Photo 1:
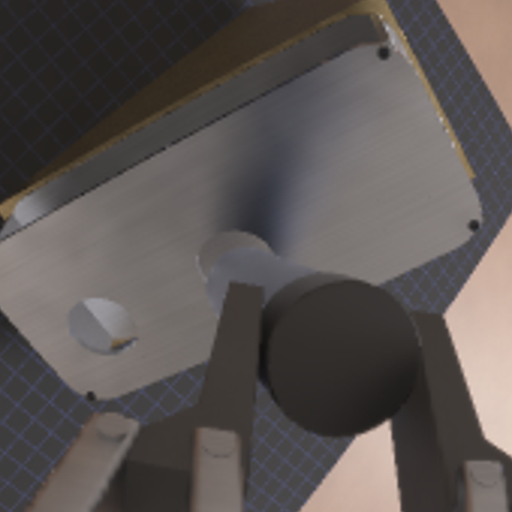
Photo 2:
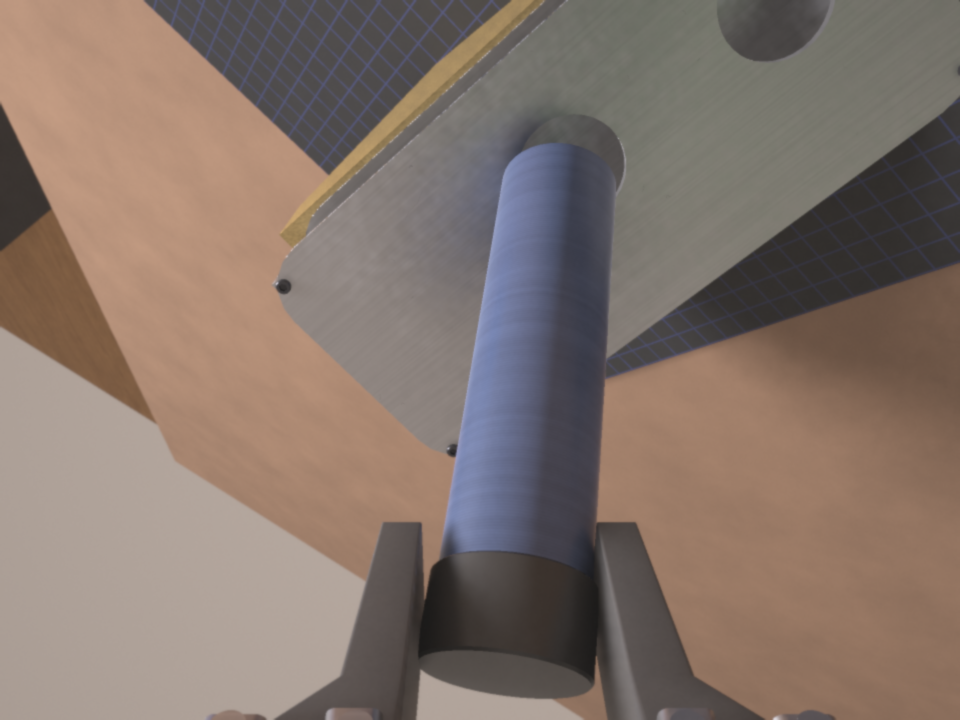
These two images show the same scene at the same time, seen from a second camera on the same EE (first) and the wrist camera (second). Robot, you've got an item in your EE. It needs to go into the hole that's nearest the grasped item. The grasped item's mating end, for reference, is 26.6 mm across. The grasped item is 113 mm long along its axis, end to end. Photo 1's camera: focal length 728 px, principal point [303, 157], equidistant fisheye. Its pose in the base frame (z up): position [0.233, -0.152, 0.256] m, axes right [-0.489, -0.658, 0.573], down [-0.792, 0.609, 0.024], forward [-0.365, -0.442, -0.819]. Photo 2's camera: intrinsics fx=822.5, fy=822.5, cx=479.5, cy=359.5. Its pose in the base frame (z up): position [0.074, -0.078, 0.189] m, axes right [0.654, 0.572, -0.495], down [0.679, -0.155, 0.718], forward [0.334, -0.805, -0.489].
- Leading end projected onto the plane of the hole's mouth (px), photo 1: [248, 267]
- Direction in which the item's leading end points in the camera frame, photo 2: [0.13, -0.82, 0.55]
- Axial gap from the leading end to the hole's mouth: 0.0119 m
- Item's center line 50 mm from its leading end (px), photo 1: [276, 309]
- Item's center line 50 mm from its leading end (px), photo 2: [539, 354]
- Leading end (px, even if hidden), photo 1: [246, 287]
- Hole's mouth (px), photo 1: [236, 264]
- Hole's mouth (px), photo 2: [572, 169]
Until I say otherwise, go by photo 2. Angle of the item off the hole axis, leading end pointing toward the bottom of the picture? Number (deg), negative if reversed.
-30
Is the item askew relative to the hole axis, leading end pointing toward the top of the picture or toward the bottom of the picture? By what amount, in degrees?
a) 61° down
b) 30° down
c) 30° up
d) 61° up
c
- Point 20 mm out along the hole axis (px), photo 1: [231, 299]
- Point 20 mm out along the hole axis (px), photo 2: [580, 190]
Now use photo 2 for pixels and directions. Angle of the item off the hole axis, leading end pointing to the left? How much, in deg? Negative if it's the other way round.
-8
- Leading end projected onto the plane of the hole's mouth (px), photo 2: [555, 169]
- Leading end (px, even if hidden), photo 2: [559, 181]
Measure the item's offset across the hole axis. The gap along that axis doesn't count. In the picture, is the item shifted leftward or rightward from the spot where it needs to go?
It's shifted leftward.
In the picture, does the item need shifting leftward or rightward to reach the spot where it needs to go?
It needs shifting rightward.
